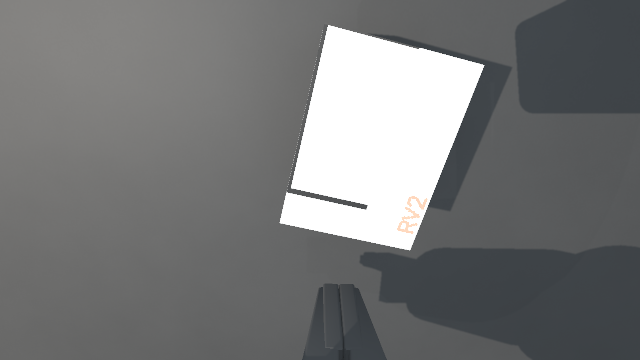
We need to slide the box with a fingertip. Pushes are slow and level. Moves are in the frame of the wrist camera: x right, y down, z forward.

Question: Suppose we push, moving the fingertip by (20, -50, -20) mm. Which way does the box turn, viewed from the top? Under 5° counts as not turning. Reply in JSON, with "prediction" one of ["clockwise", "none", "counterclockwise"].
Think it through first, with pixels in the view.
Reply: The push goes from (338, 291) to (395, 171).
In the view, it goes mostly up.
The center of mass is at (364, 134). Projected to the push's height, it's at (367, 140).
The push's line passes right of the center of mass.
Pushing up, right of the center of mass, turns it counterclockwise.
Answer: {"prediction": "counterclockwise"}
